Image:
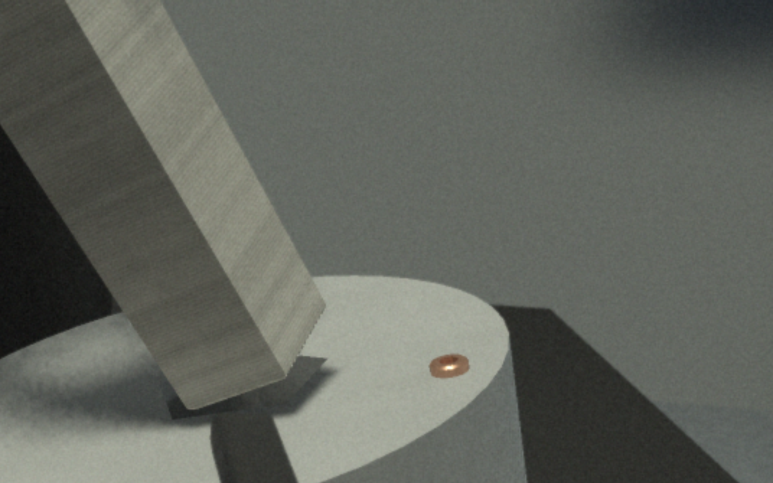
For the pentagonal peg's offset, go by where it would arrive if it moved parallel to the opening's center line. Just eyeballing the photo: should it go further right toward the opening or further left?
It should go further left.
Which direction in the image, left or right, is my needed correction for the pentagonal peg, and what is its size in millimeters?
Left, 3 mm
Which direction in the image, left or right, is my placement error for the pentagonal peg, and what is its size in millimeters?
Right, 3 mm
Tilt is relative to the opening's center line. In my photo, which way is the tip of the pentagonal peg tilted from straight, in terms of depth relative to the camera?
Away from the camera
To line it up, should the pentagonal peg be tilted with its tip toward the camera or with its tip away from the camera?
Tilt it 10° with its tip toward the camera.
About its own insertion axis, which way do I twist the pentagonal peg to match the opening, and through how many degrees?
Counterclockwise, through 5 degrees.
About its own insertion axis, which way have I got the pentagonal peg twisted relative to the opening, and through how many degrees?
Clockwise, through 5 degrees.
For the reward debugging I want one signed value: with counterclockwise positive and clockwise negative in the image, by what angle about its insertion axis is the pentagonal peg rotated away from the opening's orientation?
-5°
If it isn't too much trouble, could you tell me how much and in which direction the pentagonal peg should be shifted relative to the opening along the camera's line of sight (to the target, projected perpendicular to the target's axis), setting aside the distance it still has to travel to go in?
9 mm away from the camera
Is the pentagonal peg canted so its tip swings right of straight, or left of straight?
Right
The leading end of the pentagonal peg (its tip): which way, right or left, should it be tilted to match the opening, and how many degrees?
Left, 17°
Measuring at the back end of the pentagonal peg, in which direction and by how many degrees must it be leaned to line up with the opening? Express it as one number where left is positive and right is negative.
-17°
